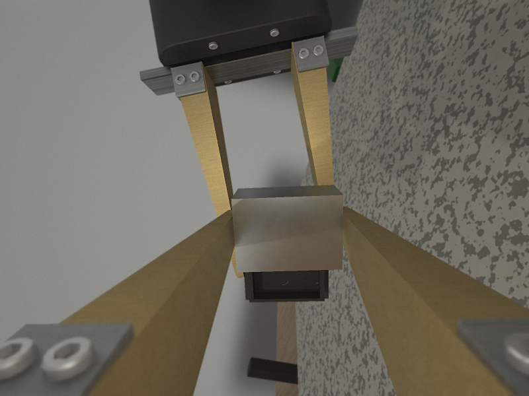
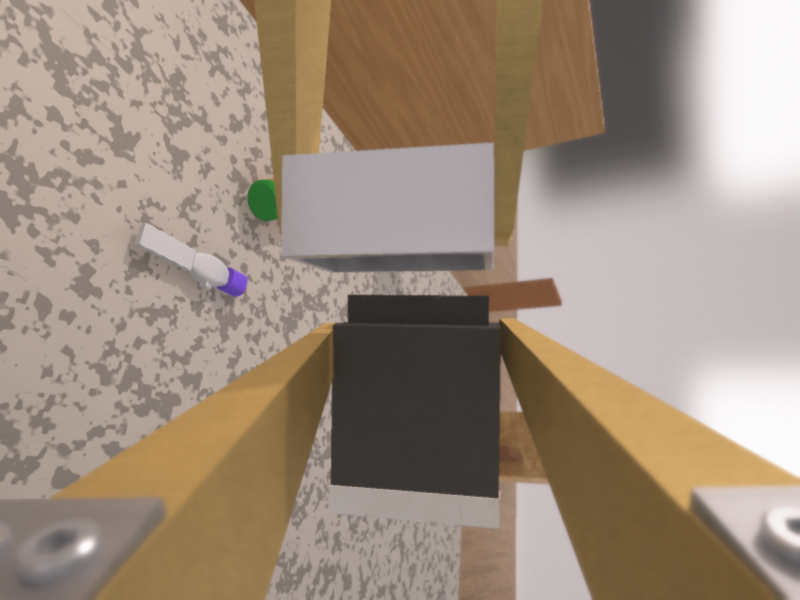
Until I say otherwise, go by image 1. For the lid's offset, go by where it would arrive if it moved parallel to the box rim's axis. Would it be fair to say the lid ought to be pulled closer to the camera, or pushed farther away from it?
pushed

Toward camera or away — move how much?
35.0 mm away from the camera.

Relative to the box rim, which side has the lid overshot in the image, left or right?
Right

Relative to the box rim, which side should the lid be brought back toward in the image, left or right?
Left

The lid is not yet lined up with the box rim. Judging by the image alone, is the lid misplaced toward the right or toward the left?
Toward the right

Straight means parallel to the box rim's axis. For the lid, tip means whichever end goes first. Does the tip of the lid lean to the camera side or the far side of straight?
It leans to the camera side, by 2°.

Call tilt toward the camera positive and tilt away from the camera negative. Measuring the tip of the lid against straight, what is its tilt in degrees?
+2°
